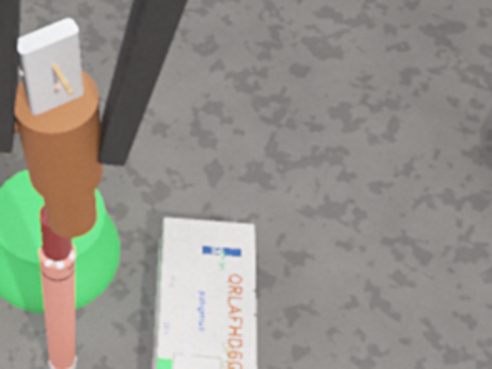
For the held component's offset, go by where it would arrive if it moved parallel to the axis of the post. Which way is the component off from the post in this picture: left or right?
right
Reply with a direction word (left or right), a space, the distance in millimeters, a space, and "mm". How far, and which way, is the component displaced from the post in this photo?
right 4.6 mm
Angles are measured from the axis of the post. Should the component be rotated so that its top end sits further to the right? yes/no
yes
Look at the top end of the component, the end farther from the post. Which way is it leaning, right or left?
Left
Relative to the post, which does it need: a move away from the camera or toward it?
away
